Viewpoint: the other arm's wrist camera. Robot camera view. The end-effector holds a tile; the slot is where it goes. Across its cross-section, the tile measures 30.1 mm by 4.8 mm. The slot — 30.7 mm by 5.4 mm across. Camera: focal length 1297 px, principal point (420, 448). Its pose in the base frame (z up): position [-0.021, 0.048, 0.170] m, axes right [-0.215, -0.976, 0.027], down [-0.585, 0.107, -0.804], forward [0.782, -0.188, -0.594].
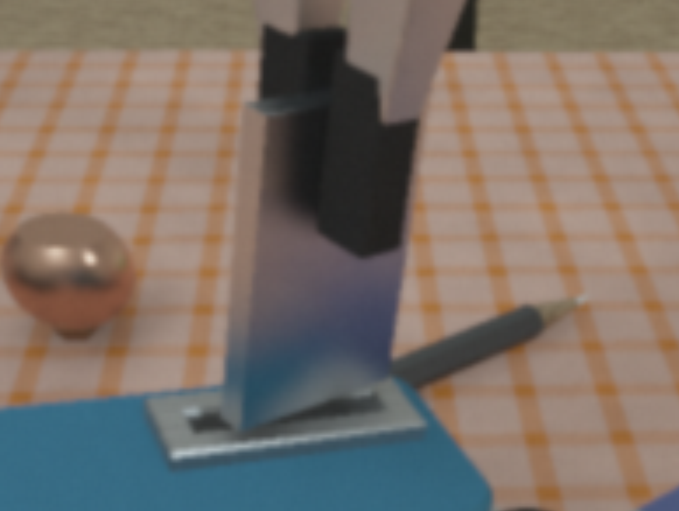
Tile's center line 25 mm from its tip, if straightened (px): (324, 252)
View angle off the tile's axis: 58 deg
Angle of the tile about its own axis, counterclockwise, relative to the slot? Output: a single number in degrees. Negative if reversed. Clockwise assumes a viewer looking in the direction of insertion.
19
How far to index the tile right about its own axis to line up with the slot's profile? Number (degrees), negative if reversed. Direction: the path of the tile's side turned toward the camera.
-19
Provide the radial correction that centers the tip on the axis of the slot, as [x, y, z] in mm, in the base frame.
[-0.9, 3.1, 0.4]
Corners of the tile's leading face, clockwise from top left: (220, 417), (368, 366), (388, 379), (239, 433)
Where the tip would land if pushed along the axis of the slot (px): (306, 407)
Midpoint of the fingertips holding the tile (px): (323, 220)
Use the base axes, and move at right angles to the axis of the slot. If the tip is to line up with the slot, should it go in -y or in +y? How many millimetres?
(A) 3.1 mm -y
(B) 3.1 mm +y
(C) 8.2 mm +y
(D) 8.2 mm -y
B
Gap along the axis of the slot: 1.7 mm
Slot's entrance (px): (287, 410)
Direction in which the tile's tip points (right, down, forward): [-0.14, 0.83, 0.54]
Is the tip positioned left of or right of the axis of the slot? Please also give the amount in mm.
Right, 2.9 mm
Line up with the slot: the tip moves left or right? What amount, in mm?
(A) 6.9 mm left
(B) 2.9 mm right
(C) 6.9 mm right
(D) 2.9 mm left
D
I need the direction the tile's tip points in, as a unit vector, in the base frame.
[-0.03, 0.13, -0.99]
